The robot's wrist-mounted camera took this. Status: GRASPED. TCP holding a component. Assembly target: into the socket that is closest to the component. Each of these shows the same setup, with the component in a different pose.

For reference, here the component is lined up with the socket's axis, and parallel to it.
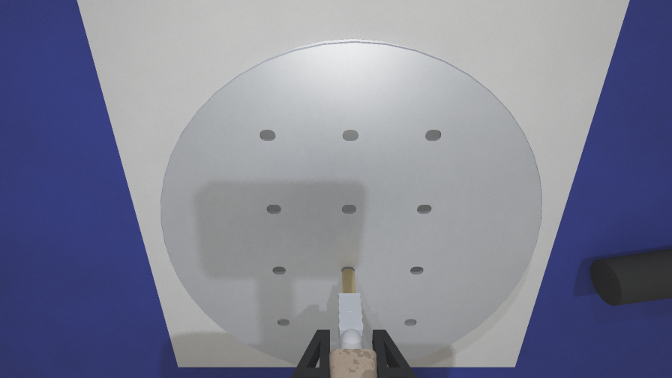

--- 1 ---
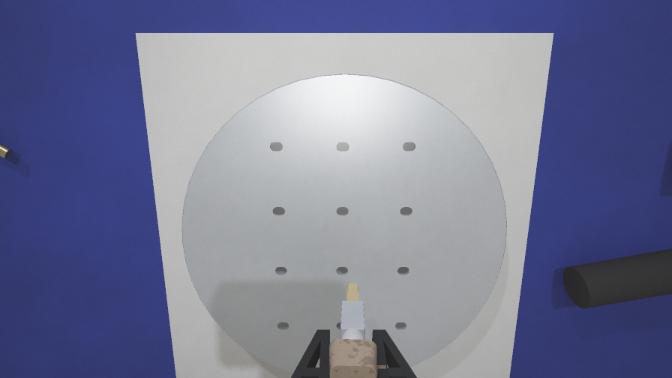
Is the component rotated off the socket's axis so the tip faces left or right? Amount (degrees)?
2 degrees right
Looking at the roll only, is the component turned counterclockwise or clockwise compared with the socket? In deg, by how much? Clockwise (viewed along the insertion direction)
0 degrees
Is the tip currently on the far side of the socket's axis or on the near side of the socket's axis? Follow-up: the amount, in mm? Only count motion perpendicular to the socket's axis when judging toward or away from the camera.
1 mm to the near side
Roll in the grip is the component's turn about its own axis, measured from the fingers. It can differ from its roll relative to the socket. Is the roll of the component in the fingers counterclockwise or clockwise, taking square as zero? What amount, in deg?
0 degrees
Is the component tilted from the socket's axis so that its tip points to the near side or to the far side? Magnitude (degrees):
0 degrees
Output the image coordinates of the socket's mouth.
[342, 270]

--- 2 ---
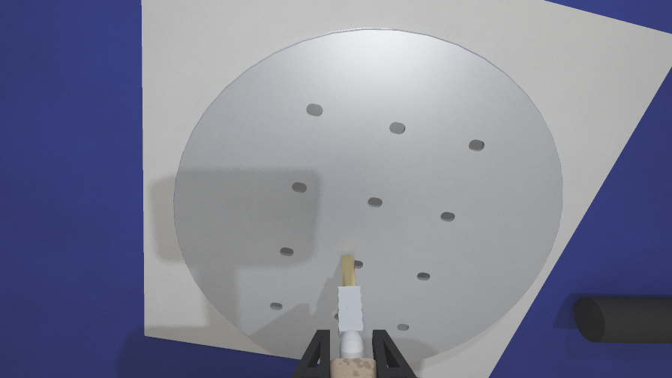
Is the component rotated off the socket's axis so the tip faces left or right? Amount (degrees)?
1 degree right
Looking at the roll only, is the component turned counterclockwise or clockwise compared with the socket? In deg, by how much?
12 degrees counterclockwise
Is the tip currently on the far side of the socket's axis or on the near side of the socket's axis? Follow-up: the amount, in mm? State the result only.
4 mm to the near side
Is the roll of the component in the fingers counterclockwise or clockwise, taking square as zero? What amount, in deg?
0 degrees
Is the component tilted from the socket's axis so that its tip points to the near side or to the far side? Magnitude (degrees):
14 degrees to the near side
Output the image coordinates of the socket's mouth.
[356, 264]

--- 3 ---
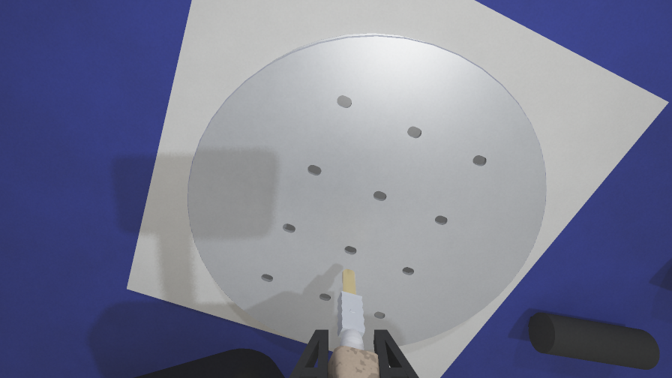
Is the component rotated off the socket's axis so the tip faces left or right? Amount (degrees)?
0 degrees
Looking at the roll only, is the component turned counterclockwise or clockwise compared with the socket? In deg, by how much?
5 degrees counterclockwise
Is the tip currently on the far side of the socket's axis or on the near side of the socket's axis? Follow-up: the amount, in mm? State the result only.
3 mm to the far side
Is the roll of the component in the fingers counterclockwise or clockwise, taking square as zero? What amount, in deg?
18 degrees clockwise
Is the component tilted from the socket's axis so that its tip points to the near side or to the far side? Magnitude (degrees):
1 degree to the far side
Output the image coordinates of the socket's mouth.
[350, 250]

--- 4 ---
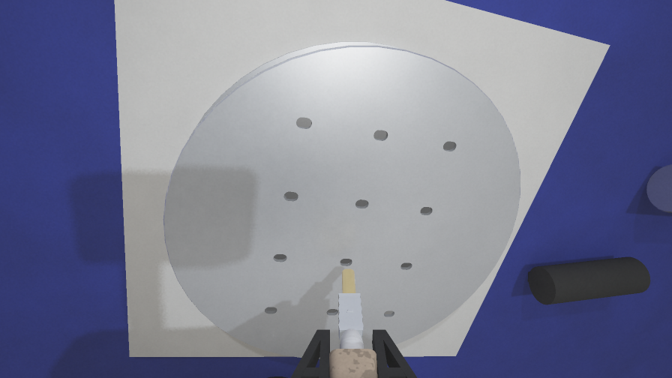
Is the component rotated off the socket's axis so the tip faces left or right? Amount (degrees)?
9 degrees right
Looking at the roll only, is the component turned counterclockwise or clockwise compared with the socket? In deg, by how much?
12 degrees counterclockwise
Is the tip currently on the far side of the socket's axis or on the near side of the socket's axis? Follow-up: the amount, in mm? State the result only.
1 mm to the near side
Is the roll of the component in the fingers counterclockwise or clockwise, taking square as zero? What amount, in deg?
0 degrees
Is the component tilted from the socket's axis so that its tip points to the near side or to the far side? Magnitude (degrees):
4 degrees to the far side
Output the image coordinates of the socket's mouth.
[346, 262]

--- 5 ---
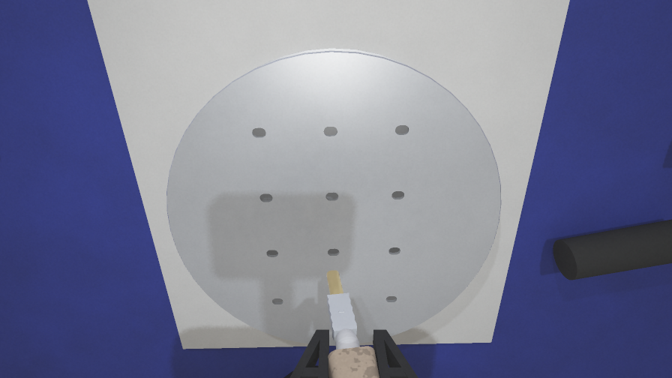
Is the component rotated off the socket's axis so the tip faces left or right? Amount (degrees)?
7 degrees left
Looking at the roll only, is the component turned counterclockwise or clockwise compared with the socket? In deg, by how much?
1 degree clockwise
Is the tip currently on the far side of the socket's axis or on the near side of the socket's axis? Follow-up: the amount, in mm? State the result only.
3 mm to the near side
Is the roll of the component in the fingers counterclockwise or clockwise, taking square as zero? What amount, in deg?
0 degrees
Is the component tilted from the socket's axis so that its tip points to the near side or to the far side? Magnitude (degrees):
0 degrees
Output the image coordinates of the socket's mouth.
[333, 252]

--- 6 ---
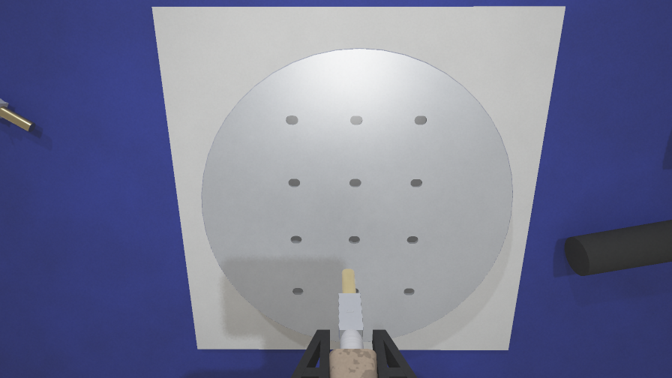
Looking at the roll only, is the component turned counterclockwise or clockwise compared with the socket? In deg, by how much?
0 degrees
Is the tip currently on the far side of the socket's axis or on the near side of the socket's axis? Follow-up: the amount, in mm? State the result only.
1 mm to the far side
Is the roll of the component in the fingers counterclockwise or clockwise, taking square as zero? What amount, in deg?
0 degrees
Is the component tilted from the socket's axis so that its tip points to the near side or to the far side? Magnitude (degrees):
9 degrees to the near side
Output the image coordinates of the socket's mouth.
[354, 239]

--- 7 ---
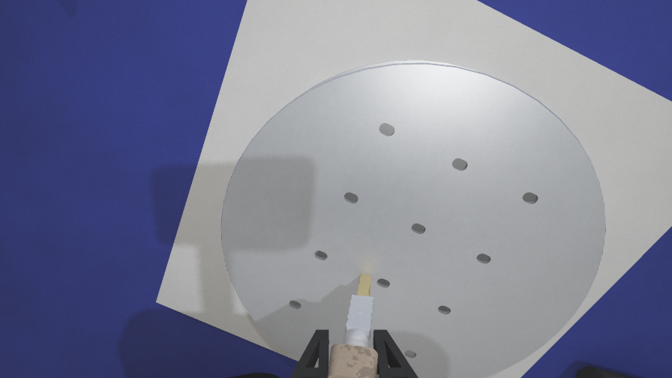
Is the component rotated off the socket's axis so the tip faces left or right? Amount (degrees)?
3 degrees right
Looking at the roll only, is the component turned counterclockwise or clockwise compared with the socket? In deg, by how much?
24 degrees counterclockwise
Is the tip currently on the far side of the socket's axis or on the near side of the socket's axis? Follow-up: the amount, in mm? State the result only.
3 mm to the near side
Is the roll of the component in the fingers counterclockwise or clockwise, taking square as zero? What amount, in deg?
0 degrees
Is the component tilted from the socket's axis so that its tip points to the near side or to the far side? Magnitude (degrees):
2 degrees to the far side
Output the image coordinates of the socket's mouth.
[383, 283]
